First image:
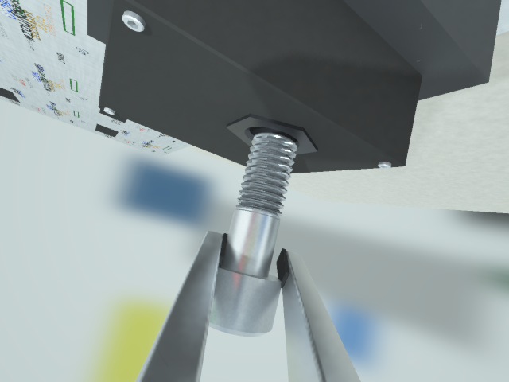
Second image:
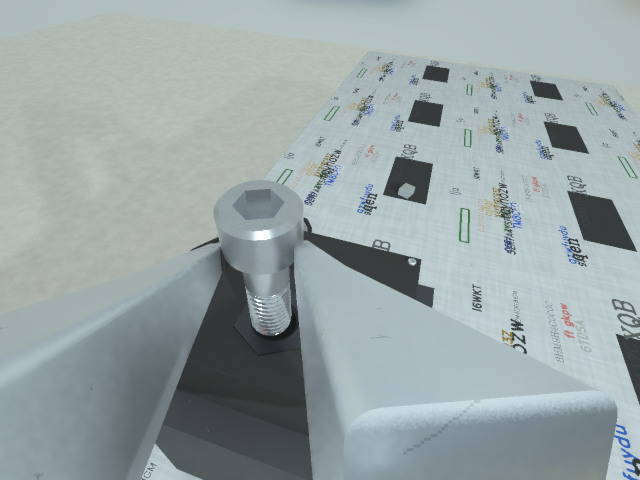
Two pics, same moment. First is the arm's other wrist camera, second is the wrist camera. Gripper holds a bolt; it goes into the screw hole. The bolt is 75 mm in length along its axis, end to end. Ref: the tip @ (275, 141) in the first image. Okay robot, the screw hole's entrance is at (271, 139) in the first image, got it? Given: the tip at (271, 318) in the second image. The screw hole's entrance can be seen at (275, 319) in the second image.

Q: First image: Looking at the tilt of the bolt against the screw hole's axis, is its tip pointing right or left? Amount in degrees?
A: left, 1°

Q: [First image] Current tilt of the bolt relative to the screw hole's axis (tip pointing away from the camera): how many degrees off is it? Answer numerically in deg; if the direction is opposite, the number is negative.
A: 3

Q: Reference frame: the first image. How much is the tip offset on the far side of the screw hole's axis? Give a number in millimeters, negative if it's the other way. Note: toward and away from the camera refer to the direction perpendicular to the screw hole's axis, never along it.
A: 0.3
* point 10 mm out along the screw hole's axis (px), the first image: (265, 161)
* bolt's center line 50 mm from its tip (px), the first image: (247, 257)
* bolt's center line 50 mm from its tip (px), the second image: (264, 251)
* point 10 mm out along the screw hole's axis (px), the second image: (274, 307)
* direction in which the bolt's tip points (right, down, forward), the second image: [-0.04, 0.69, 0.72]
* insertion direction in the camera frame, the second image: [-0.05, 0.73, 0.68]
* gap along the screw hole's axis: 0.6 mm
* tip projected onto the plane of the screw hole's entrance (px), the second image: (271, 319)
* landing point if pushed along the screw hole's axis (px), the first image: (275, 140)
